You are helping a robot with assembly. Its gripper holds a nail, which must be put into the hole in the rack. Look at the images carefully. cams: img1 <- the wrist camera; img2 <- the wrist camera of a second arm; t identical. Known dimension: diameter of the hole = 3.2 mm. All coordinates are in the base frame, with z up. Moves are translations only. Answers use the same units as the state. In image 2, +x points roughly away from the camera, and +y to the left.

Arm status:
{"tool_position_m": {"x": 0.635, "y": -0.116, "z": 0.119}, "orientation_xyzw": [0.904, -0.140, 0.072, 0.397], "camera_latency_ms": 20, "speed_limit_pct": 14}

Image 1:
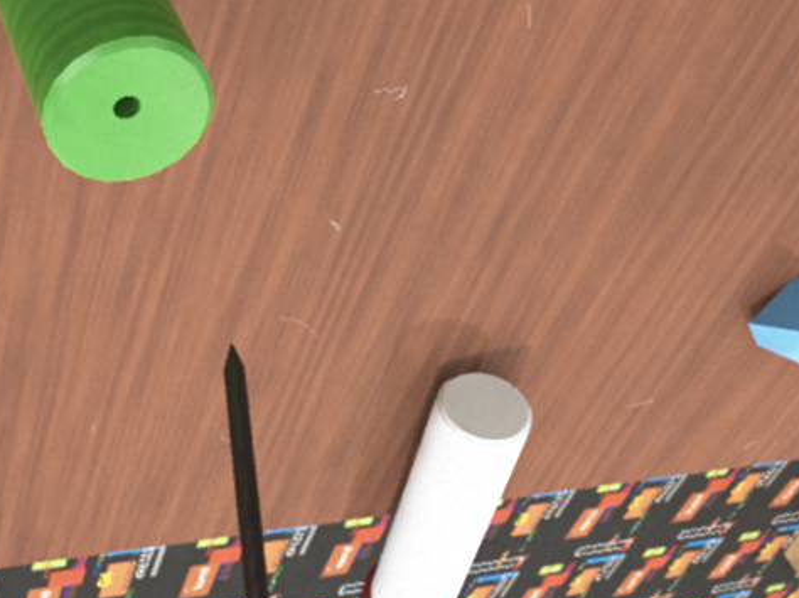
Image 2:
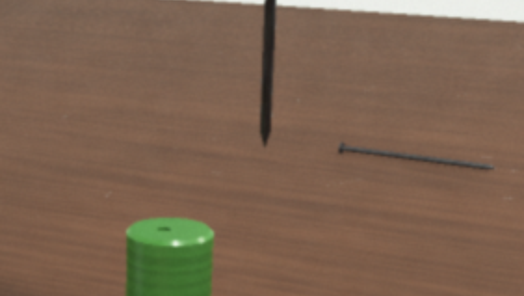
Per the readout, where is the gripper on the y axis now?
-0.116 m
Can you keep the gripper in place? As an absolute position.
{"x": 0.635, "y": -0.116, "z": 0.119}
